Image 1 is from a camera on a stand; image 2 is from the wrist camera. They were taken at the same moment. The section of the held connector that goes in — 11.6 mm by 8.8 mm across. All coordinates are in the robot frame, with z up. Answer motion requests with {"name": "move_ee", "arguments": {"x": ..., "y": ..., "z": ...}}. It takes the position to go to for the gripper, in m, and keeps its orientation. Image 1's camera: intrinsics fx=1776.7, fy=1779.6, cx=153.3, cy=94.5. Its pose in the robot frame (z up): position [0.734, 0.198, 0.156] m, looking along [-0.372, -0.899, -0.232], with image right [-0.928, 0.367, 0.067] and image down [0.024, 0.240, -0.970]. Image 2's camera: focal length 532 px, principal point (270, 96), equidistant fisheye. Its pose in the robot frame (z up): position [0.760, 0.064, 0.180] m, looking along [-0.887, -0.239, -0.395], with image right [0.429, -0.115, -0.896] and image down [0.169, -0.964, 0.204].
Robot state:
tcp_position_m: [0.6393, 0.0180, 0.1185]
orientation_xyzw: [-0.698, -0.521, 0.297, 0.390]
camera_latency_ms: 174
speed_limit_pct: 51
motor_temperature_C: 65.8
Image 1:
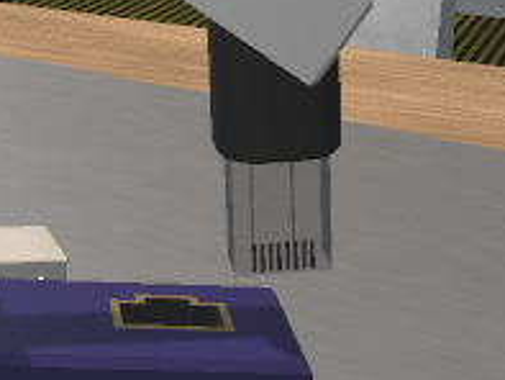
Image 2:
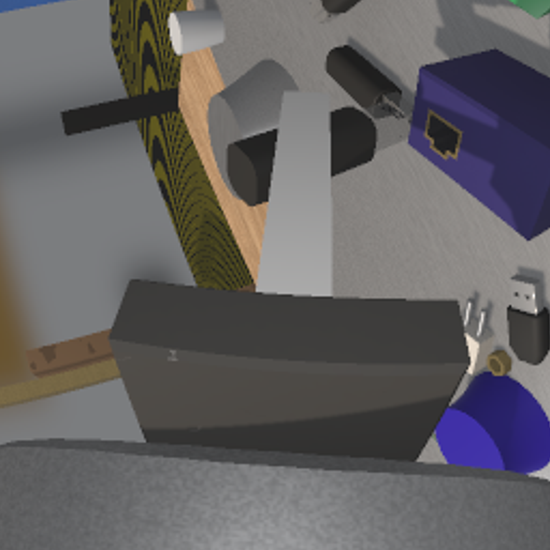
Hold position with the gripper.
{"name": "move_ee", "arguments": {"x": 0.6393, "y": 0.0180, "z": 0.1185}}
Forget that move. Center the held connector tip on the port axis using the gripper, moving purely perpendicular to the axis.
{"name": "move_ee", "arguments": {"x": 0.6515, "y": 0.0147, "z": 0.1185}}
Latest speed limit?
51%
